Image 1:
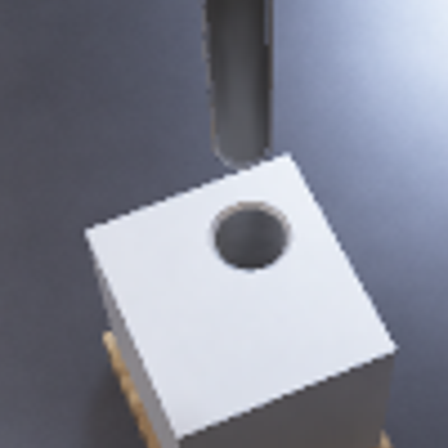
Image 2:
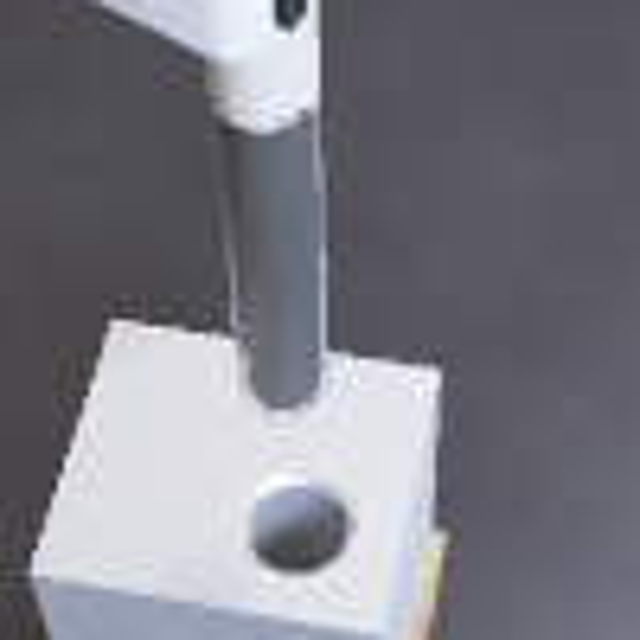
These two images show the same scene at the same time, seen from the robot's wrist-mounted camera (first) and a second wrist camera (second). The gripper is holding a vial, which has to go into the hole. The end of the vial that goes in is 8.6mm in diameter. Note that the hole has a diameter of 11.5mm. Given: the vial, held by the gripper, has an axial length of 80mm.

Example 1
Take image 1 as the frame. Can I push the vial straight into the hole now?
Yes. It's lined up and straight, so guide it straight in.
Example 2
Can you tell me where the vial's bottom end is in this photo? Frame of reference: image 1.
(243,147)
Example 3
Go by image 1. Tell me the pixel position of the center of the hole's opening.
(250,235)
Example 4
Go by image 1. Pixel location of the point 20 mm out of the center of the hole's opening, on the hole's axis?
(246,161)
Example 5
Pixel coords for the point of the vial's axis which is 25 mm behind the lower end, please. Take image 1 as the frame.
(237,25)
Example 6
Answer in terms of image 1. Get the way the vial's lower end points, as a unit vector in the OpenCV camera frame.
[0.04, 0.45, 0.89]
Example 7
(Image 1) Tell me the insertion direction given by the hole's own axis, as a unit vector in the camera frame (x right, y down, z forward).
[0.05, 0.45, 0.89]
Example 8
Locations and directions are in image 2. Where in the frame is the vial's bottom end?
(285,387)
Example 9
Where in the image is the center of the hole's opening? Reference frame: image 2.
(296,524)
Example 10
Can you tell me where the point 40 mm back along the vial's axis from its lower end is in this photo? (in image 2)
(264,83)
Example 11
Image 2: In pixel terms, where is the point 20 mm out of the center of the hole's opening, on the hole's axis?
(290,417)
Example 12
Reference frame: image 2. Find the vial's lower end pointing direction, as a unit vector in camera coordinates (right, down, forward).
[0.06, 0.44, 0.89]
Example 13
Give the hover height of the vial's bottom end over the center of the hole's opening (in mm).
24 mm
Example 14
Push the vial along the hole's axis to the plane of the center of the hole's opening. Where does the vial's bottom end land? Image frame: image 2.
(293,519)
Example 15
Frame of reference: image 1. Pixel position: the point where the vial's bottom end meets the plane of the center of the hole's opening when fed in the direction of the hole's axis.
(248,239)
